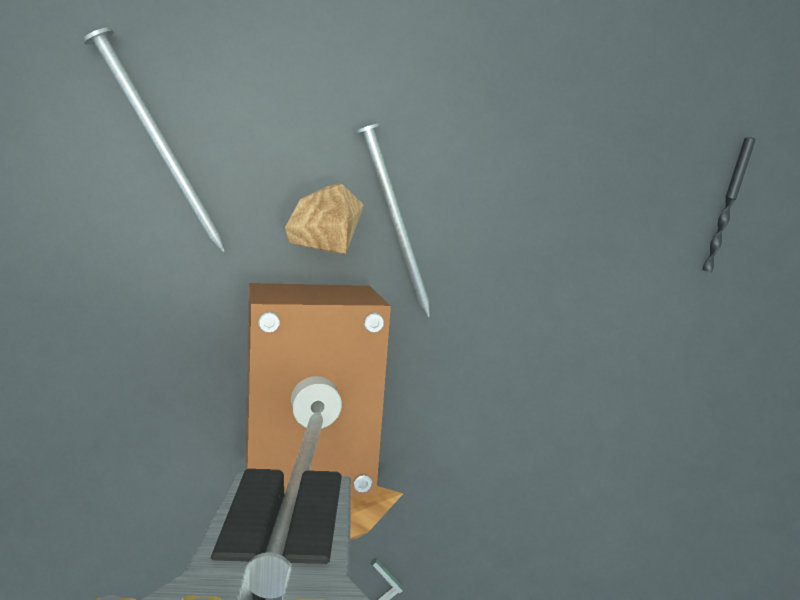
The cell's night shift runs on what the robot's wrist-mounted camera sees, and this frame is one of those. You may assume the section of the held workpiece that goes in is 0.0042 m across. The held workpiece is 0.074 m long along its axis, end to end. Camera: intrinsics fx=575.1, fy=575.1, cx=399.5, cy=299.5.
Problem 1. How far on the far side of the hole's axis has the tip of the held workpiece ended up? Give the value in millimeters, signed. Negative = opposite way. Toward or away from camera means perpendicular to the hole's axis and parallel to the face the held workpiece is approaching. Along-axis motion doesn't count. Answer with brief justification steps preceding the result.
Tip at x=319, y=411, hole at x=317, y=407
Gap along the axis ≈ 3.2 mm
Pushed straight in, it lands at x=317, y=407
Its miss has a component of 0.0 px towards the camera
Scale that way ≈ 2.86 px/mm
Offset = 0.0 / 2.86 = 0.0 mm
Final answer: 0.0

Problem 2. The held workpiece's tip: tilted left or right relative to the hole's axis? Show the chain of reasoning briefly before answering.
Tip at x=319, y=411
50 mm back along its center line: x=291, y=502
If it were straight, that would be at x=347, y=500
The difference has a component of 54.7 px left
At about 4.46 px/mm, that's 54.7 / 4.46 = 12.3 mm
Its back end leans asin(12.3 / 50) = 14° that way, so its tip points right
Final answer: Right

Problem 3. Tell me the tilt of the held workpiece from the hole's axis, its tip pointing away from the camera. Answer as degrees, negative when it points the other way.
4

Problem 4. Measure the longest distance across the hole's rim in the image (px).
14

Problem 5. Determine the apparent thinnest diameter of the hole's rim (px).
13

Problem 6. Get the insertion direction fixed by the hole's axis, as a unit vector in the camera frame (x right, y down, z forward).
[-0.27, -0.23, 0.94]

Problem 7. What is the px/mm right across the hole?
3.2
